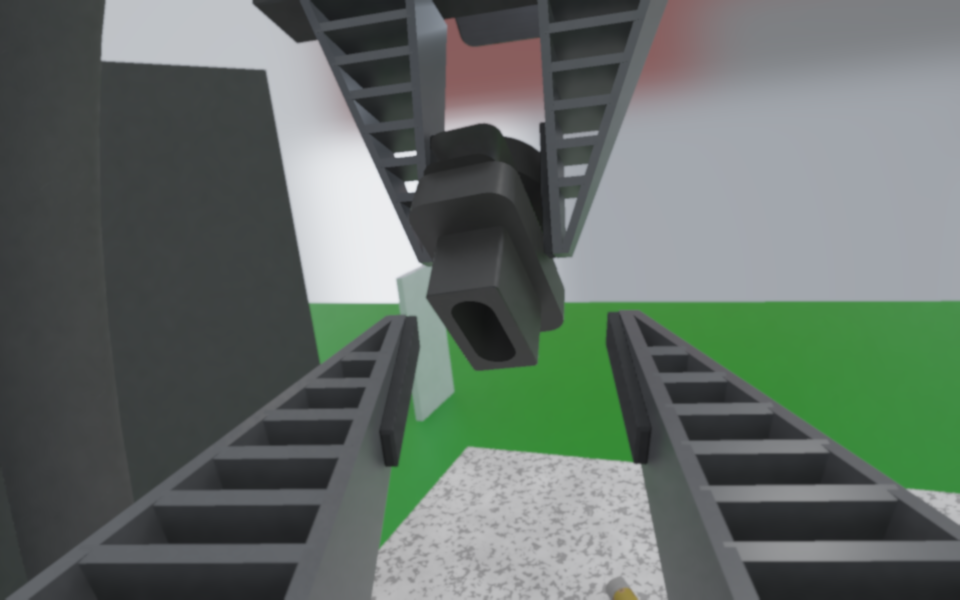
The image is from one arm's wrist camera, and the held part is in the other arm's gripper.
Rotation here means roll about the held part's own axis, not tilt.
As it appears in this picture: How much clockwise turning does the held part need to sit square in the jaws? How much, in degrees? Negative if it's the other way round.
7

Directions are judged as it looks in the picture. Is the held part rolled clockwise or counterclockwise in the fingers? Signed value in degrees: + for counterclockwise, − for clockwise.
7

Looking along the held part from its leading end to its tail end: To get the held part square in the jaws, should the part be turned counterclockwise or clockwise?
clockwise

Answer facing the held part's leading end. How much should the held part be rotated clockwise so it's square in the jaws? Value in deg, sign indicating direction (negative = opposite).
7
